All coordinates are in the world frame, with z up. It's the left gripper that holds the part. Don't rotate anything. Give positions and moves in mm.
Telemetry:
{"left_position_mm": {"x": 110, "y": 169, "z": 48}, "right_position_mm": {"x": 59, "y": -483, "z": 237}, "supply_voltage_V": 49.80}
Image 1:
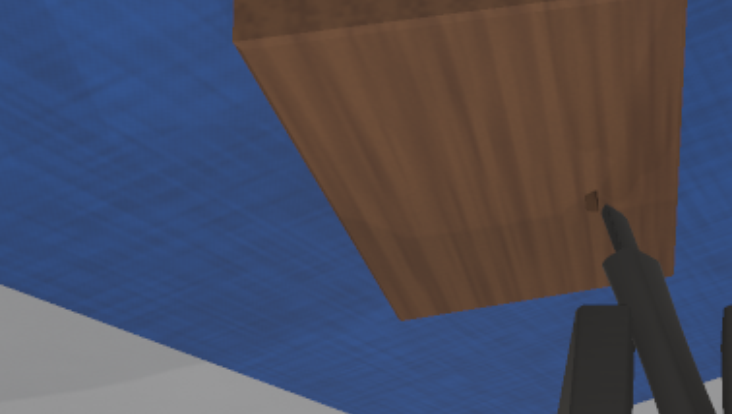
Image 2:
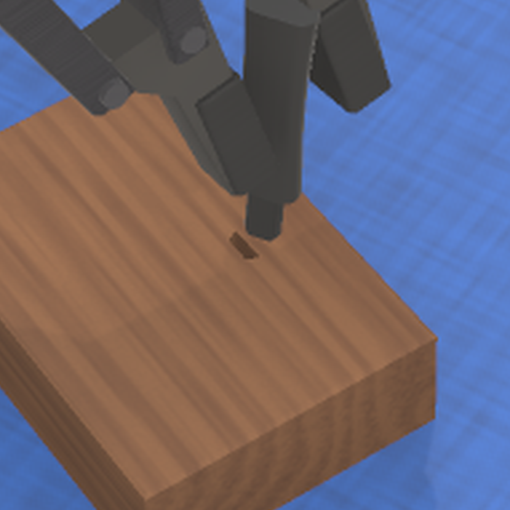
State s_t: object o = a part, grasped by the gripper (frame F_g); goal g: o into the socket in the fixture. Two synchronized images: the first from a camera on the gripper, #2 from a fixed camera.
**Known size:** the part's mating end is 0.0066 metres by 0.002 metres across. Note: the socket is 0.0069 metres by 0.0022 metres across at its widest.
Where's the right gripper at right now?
{"x": 59, "y": -483, "z": 237}

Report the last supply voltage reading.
49.80 V

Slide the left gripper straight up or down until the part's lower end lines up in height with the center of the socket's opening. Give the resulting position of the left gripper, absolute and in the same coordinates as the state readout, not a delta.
{"x": 110, "y": 169, "z": 46}
